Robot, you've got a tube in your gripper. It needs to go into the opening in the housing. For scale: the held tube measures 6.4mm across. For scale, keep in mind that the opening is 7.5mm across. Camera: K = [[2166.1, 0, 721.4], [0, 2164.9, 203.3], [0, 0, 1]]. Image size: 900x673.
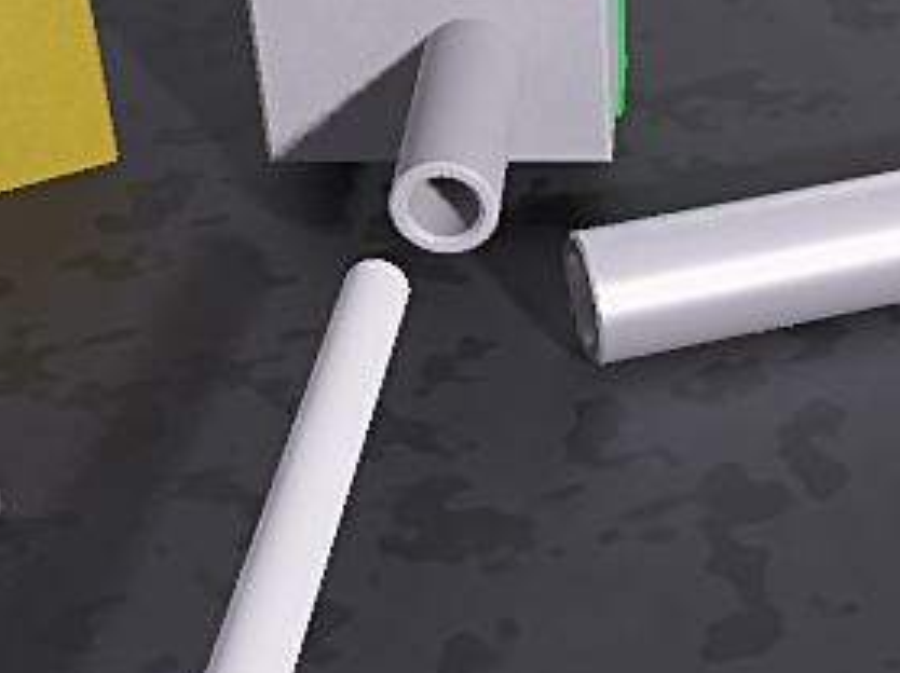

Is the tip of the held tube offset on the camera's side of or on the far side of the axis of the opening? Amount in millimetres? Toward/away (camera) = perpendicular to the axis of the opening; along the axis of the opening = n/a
3 mm to the far side
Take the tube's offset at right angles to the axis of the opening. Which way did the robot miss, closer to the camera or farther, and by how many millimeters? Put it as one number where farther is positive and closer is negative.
+3 mm
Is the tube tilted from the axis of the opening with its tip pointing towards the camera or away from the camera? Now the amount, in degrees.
2° away
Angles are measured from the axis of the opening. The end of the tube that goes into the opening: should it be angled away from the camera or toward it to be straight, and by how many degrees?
Toward the camera, 2°
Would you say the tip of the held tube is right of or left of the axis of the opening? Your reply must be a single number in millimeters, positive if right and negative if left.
-5
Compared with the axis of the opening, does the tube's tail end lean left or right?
left
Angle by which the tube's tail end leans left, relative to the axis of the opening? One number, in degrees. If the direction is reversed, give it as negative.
3
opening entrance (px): [443, 210]
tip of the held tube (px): [377, 287]
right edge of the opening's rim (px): [478, 217]
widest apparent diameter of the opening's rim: 73 px
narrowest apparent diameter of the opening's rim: 59 px
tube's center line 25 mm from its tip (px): [327, 437]
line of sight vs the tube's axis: 35°
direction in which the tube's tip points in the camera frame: [0.04, -0.51, 0.86]
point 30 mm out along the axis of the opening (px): [408, 390]
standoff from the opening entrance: 11 mm
